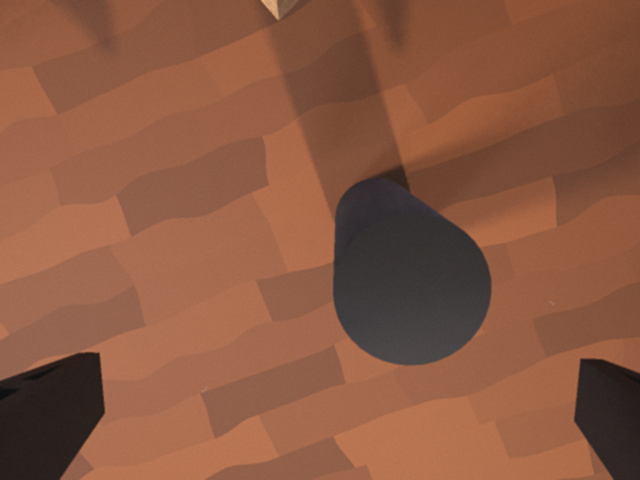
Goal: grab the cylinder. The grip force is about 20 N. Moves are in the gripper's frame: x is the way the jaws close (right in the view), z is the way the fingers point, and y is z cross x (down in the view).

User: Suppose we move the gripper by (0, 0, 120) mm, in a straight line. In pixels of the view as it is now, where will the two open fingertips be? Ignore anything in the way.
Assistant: (223, 258) and (451, 260)

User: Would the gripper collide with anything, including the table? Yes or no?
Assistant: Yes

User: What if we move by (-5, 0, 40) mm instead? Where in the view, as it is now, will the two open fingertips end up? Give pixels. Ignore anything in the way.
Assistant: (146, 320) and (495, 323)

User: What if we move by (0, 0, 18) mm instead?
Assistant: (134, 350) and (543, 355)

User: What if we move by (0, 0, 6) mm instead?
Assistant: (114, 370) and (564, 377)
